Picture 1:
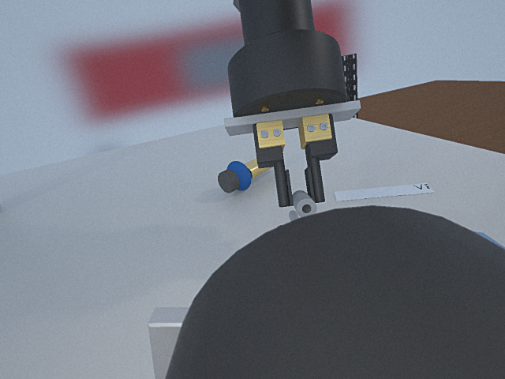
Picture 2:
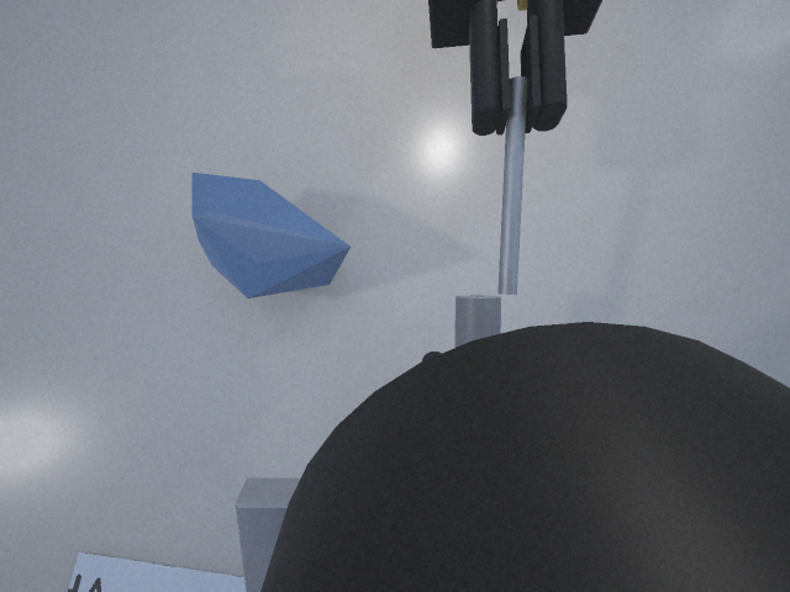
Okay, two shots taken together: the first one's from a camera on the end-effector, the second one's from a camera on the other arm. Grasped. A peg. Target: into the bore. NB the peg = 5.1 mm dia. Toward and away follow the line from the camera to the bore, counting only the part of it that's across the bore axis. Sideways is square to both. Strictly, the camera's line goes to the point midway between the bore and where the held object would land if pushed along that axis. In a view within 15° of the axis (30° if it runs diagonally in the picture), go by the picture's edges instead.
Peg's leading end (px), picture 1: [292, 214]
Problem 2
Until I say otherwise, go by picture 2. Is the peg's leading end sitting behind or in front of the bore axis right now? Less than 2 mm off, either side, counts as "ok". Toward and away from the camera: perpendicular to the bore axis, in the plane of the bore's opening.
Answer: Behind
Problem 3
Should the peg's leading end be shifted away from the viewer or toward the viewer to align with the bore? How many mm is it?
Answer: Toward, 4.1 mm
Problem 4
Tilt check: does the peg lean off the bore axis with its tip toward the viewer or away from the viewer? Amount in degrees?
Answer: Away, 1°
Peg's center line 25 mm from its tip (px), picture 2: [511, 202]
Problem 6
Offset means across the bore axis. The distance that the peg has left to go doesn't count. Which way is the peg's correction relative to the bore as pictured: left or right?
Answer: Left
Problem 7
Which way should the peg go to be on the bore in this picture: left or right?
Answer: left
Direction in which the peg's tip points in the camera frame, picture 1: [0.06, -0.16, 0.99]
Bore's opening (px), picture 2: [478, 295]
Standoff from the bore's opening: 0.4 mm
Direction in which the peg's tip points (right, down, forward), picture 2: [-0.03, 1.00, 0.06]
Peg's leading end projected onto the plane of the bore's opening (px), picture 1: [292, 214]
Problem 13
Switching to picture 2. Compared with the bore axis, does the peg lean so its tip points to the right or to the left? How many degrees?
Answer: Left, 2°
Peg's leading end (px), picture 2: [507, 294]
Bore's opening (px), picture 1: [306, 208]
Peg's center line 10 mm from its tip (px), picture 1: [294, 218]
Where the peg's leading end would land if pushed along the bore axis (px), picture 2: [507, 295]
